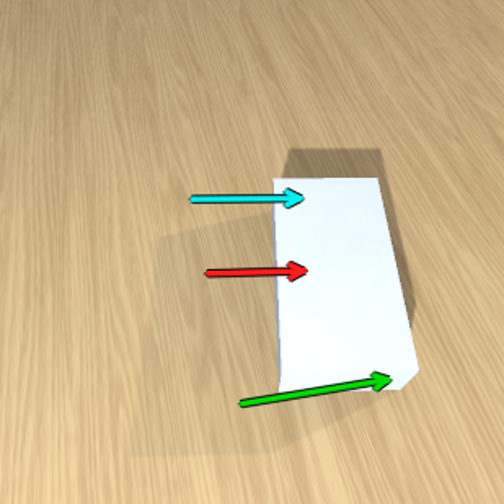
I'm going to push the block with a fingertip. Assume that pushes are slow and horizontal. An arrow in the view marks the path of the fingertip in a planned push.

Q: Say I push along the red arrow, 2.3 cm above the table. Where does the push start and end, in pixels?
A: From (207, 273) to (303, 270)

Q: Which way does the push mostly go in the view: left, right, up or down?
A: right

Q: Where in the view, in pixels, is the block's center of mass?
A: (332, 276)

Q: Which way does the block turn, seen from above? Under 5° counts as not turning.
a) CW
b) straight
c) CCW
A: b
